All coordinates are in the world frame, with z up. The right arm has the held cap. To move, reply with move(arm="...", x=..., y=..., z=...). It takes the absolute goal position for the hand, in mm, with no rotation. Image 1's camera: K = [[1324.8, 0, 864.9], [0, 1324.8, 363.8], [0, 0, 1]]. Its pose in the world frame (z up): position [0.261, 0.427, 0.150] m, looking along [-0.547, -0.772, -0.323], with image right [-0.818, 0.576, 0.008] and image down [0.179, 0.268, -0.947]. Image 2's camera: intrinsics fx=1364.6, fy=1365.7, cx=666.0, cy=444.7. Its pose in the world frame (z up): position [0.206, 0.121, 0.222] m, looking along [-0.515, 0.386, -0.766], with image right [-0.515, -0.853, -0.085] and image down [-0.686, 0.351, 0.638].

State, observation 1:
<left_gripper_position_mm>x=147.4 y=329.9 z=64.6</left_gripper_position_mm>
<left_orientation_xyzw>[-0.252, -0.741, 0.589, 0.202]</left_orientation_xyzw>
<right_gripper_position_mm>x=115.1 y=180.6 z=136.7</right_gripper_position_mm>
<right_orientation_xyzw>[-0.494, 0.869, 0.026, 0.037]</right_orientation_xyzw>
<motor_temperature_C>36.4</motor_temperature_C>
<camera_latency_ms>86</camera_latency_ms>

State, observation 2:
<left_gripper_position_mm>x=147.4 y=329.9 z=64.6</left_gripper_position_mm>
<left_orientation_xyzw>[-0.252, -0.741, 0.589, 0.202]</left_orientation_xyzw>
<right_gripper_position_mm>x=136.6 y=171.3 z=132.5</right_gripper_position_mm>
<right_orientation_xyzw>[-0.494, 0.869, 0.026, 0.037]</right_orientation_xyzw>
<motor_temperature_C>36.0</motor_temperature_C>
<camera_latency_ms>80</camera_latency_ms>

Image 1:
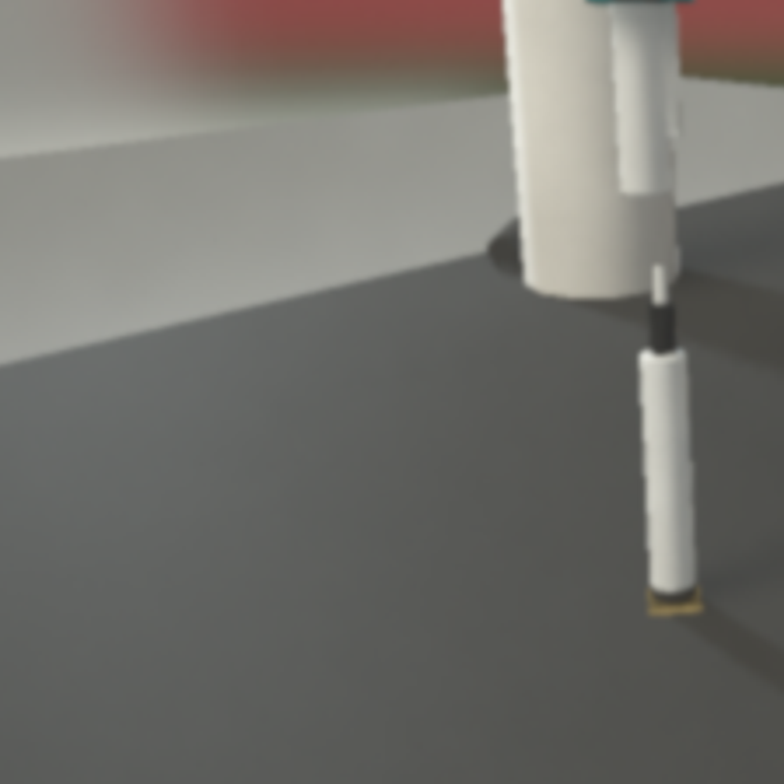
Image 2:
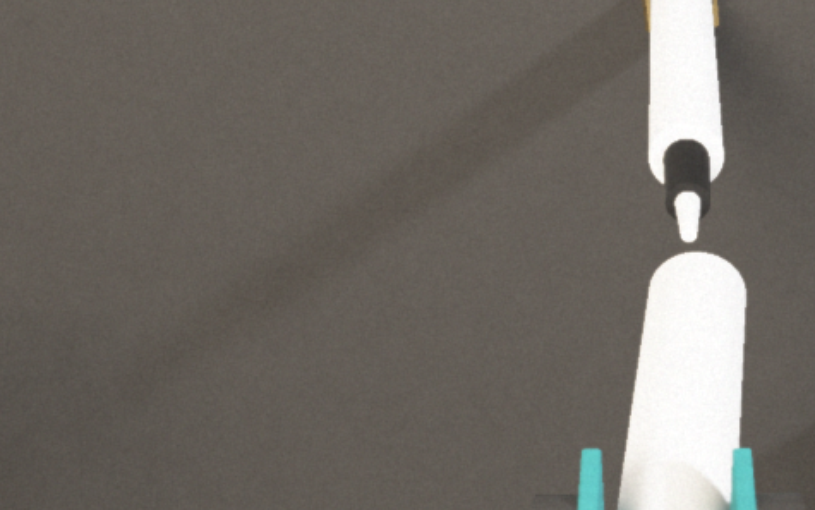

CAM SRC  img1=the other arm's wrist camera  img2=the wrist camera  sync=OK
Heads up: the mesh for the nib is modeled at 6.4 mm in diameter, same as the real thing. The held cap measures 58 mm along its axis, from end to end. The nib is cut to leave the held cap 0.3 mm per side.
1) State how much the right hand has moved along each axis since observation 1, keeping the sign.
x=21.5 y=-9.3 z=-4.2
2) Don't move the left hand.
move(arm="left", x=147.4, y=329.9, z=64.6)
